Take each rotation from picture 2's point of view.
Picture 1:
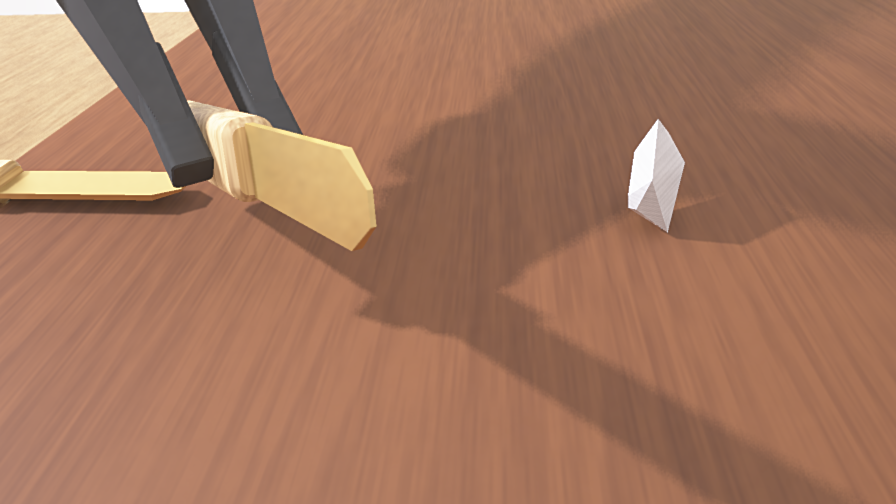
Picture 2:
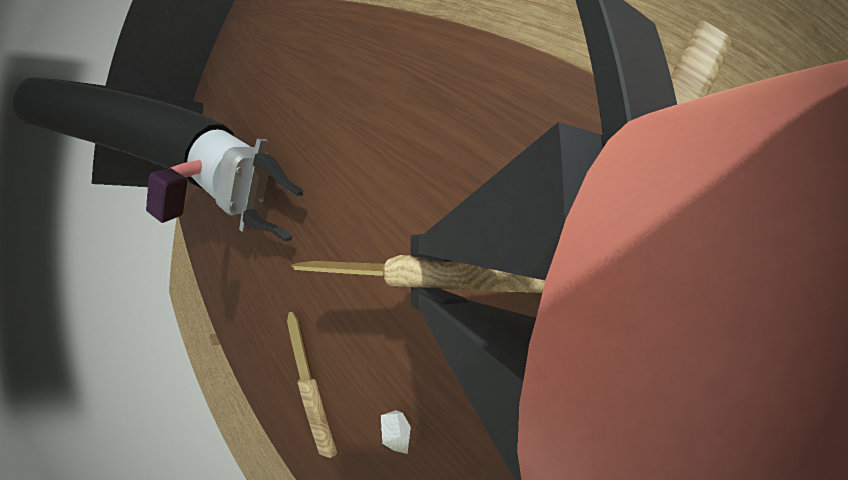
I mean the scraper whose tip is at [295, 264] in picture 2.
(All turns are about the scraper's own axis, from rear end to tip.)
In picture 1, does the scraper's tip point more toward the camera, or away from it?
toward
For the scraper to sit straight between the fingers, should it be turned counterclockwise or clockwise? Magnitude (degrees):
7° clockwise
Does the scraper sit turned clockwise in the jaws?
no
